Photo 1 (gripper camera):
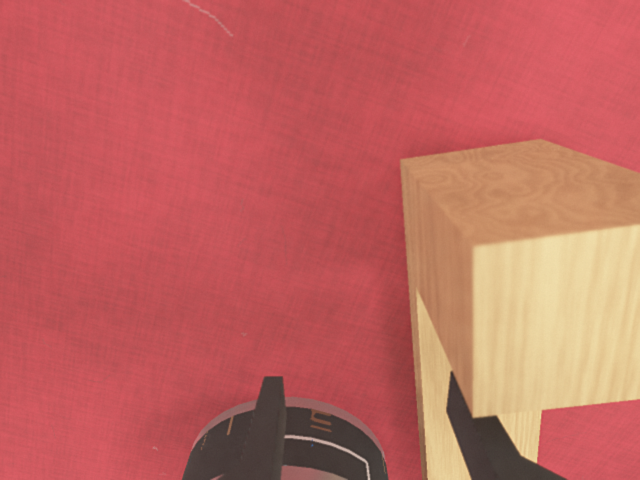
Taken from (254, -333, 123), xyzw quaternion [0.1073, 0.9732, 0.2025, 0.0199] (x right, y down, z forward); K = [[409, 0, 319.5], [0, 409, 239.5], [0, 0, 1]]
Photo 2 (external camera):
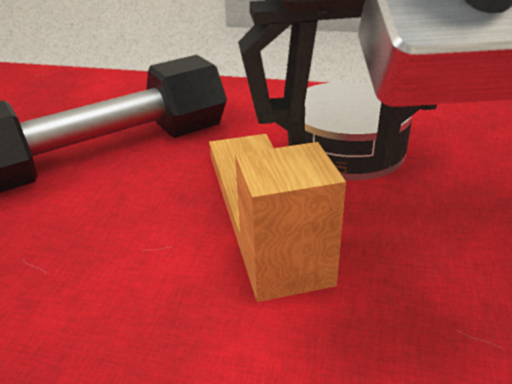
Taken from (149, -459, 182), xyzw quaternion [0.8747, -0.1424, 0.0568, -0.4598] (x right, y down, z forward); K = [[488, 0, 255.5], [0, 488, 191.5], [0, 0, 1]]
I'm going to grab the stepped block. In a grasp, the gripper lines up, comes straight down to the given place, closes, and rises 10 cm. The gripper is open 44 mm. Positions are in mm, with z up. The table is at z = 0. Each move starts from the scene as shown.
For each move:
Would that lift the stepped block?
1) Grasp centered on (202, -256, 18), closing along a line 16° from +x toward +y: No
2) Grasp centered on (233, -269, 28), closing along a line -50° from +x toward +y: No
